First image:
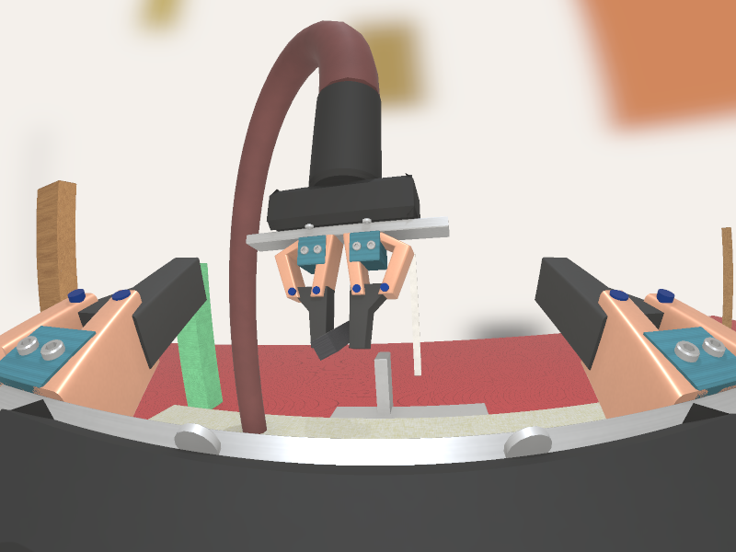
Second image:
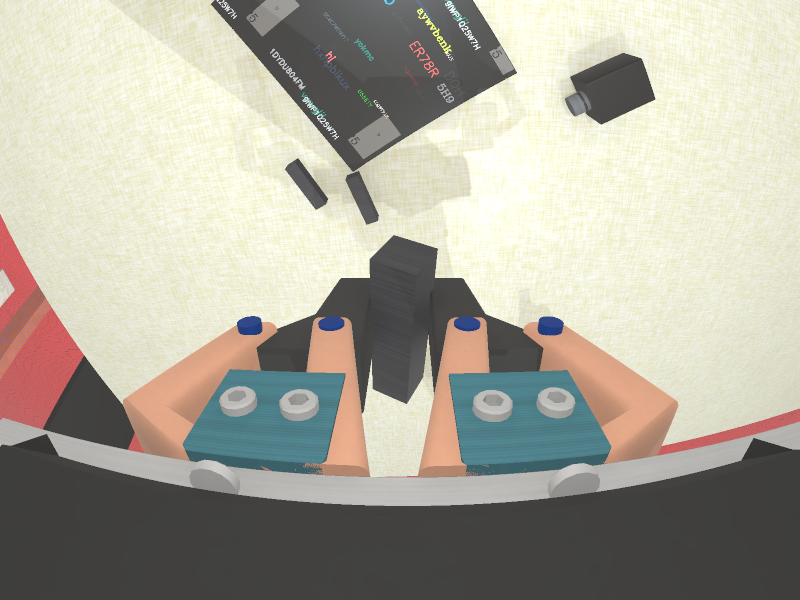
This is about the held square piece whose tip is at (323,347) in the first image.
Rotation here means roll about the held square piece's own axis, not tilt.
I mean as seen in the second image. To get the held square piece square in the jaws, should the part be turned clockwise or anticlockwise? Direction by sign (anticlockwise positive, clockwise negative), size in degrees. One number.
+26.4
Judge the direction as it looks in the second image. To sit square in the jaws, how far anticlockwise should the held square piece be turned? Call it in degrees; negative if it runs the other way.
+26.4
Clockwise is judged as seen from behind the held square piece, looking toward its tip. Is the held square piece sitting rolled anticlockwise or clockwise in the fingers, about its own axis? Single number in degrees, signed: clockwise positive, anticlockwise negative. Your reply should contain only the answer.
+26.4
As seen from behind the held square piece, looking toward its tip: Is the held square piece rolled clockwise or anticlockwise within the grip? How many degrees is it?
Clockwise, 26.4°
